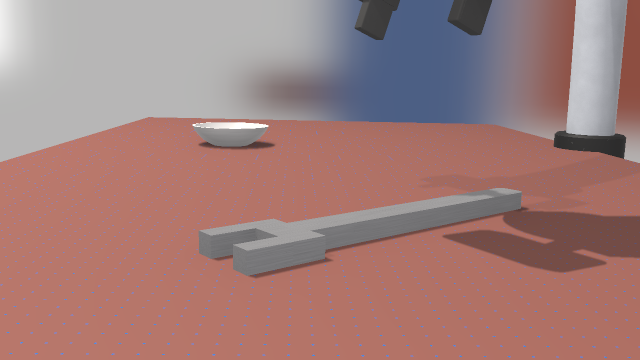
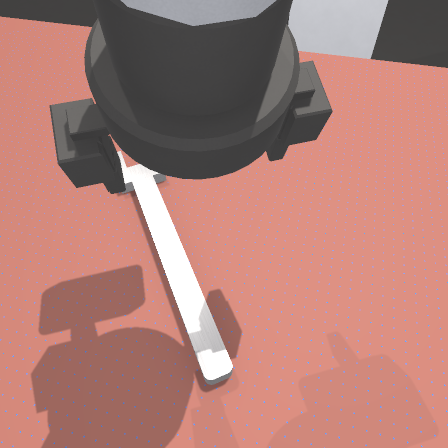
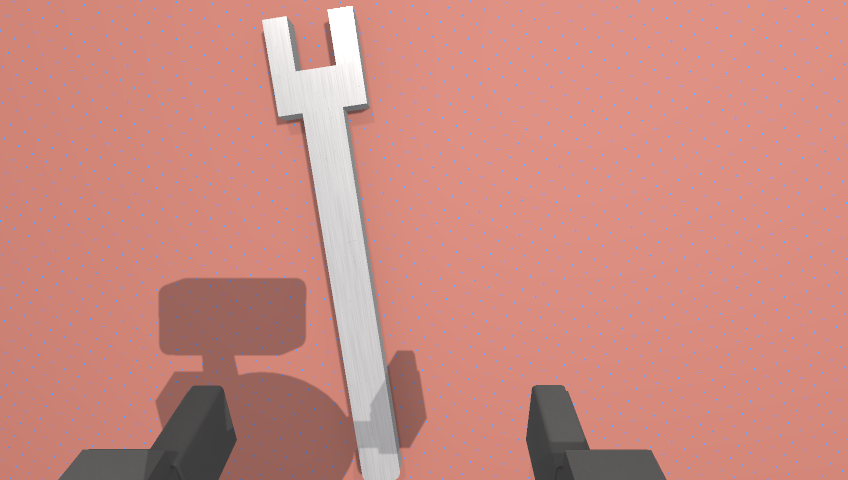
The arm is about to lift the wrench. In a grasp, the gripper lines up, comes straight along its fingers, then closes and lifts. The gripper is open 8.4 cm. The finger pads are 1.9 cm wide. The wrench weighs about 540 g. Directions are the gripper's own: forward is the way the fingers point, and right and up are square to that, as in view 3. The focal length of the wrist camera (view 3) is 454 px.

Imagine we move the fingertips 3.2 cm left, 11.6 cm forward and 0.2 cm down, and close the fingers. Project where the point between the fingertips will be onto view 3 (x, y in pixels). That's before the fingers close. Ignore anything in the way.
(339, 241)

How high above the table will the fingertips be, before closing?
1.1 cm

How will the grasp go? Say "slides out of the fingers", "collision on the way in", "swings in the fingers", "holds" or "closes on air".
holds
